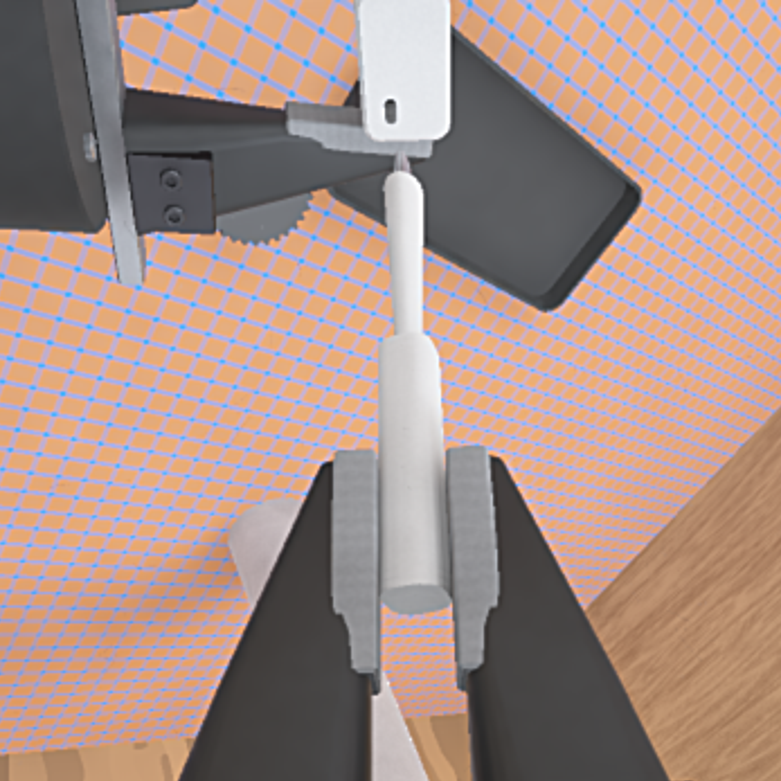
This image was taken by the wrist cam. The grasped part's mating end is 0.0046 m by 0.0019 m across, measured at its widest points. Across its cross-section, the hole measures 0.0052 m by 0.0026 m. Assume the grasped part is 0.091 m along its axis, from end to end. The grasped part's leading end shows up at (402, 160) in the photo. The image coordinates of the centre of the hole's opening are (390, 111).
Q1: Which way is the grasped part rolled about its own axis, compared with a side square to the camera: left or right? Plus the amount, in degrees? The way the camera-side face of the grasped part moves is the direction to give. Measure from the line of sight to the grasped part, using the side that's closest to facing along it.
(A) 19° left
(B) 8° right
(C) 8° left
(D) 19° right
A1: A
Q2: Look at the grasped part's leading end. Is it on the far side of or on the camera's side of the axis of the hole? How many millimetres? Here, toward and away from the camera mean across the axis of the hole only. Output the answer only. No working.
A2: Camera's side, 1 mm
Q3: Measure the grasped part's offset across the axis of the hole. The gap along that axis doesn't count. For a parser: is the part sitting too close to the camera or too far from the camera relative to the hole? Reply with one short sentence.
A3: It is too close to the camera.
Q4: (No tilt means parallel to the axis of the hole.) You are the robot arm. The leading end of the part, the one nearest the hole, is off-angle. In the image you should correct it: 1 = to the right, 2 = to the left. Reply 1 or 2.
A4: 2
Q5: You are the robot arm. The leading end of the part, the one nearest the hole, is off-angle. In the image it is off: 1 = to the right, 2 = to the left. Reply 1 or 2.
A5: 1
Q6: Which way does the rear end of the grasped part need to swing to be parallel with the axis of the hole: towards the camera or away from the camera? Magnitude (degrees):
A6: Towards, 9°
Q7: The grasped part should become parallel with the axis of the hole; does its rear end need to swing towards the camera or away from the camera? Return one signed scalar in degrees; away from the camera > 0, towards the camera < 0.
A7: -9
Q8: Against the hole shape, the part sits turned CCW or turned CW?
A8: CCW
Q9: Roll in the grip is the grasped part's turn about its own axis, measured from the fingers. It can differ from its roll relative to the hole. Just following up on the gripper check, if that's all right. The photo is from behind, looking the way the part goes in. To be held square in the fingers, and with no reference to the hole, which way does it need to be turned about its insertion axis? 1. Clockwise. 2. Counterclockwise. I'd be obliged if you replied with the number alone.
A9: 1
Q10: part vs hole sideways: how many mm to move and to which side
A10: 2 mm, left
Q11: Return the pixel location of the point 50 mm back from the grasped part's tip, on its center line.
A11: (408, 362)
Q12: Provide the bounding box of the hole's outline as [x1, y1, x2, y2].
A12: [384, 98, 397, 124]
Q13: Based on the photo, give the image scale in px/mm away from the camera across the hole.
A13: 5.0
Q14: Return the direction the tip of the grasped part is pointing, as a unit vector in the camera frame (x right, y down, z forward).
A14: [-0.05, -0.87, 0.49]
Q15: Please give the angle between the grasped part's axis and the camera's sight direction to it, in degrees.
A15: 36°
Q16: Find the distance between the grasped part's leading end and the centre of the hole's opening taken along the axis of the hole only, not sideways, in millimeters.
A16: 22 mm
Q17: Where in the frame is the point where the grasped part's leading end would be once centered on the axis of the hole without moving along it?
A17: (394, 165)
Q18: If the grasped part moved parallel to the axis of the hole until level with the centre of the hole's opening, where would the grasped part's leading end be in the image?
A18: (397, 106)
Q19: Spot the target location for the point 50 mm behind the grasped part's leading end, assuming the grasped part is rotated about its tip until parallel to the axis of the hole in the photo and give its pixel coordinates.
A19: (417, 325)
